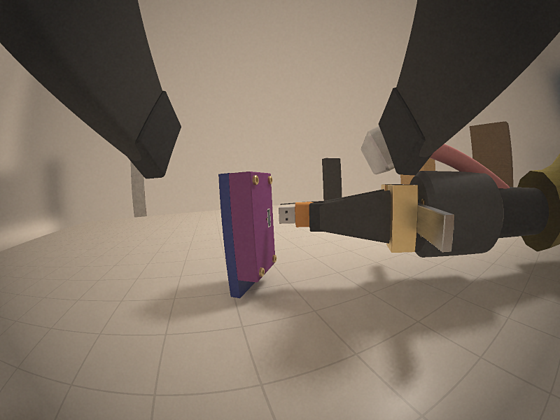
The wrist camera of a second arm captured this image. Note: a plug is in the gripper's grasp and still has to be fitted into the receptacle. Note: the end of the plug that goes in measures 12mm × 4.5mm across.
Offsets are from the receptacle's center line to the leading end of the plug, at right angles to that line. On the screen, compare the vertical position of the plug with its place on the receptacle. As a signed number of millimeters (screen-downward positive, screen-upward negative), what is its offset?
-1.8 mm
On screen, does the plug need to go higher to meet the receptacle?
No
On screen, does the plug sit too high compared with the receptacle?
Yes
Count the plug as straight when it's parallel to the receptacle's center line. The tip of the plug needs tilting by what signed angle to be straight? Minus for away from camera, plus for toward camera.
-11°
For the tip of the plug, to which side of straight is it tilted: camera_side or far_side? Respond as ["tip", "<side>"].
["tip", "camera_side"]
